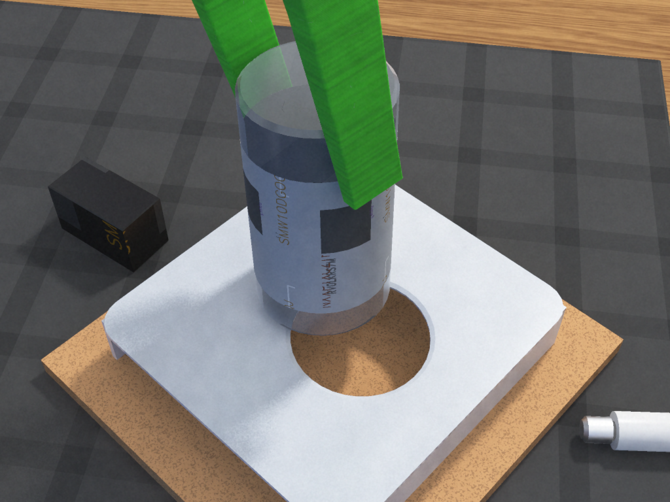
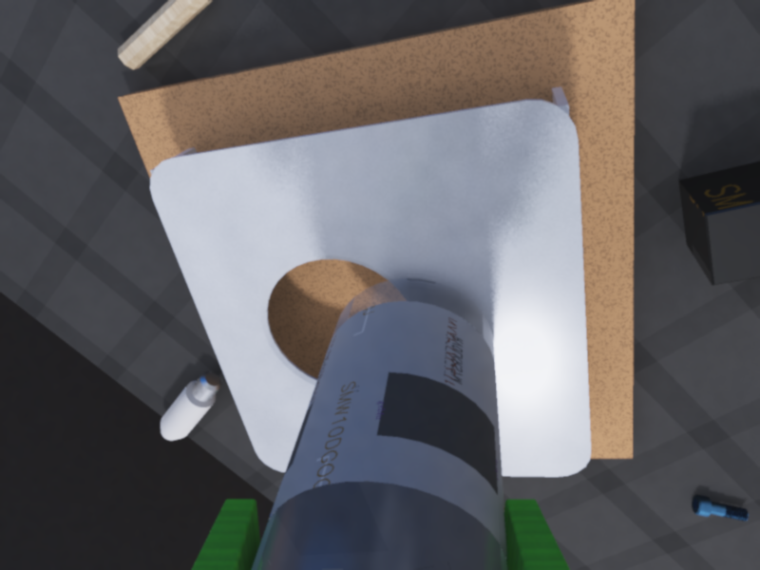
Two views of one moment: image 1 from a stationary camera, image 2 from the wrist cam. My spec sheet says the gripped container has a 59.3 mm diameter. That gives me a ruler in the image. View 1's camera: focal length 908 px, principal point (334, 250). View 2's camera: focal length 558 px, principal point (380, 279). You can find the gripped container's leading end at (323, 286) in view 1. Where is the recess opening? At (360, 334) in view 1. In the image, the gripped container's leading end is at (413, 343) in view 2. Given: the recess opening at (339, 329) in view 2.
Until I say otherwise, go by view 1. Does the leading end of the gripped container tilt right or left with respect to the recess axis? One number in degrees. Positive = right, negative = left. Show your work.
Leading end at (323, 286)
50 mm back along its center line: (320, 204)
If it were straight, that would be at (322, 210)
The difference has a component of 2.0 px left
At about 2.47 px/mm, that's 2.0 / 2.47 = 0.8 mm
Its rear end leans asin(0.8 / 50) = 1° that way, so its leading end points right
=> 1

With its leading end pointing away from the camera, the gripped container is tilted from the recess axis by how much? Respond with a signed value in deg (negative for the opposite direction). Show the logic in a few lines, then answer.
Leading end at (323, 286)
50 mm back along its center line: (320, 204)
If it were straight, that would be at (322, 210)
The difference has a component of 6.2 px away from the camera
At about 1.82 px/mm, that's 6.2 / 1.82 = 3.4 mm
Its rear end leans asin(3.4 / 50) = 4° that way, so its leading end points toward the camera
=> -4

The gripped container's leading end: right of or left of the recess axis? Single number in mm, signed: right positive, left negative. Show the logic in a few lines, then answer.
Leading end at (323, 286), recess at (360, 334)
Gap along the axis ≈ 2.1 mm
Pushed straight in, it lands at (323, 289)
Its miss has a component of 37.9 px left
Scale that way ≈ 2.28 px/mm
Offset = 37.9 / 2.28 = 16.6 mm
=> -16.6

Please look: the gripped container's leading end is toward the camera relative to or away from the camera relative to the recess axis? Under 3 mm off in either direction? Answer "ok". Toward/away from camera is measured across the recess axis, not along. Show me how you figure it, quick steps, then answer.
View 1: leading end at (323, 286), recess at (360, 334)
View 2: leading end at (413, 343), recess at (339, 329)
Let g be the gap along the axis, d the offset away from view 1's camera, and s the offset to the right in view 1
s ≈ -16.6 mm
In view 1 it looks 20.5 mm out along the axis: 0.57 g + 0.82 d + 0.03 s = 20.5
In view 2 it looks 27.4 mm across the axis (right is positive): 0.97 d - 0.24 s = 27.4
Solving: g = 2.1 mm, d = 24.1 mm
=> away

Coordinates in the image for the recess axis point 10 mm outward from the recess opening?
(361, 320)

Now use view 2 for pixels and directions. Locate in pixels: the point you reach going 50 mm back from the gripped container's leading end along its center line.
(399, 444)

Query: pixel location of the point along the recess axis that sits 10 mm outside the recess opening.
(332, 344)

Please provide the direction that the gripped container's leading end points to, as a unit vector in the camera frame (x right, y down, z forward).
[0.13, -0.51, 0.85]

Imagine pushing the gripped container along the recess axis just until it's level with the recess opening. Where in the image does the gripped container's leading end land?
(414, 340)

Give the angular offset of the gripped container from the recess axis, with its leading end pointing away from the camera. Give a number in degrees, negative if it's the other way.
0
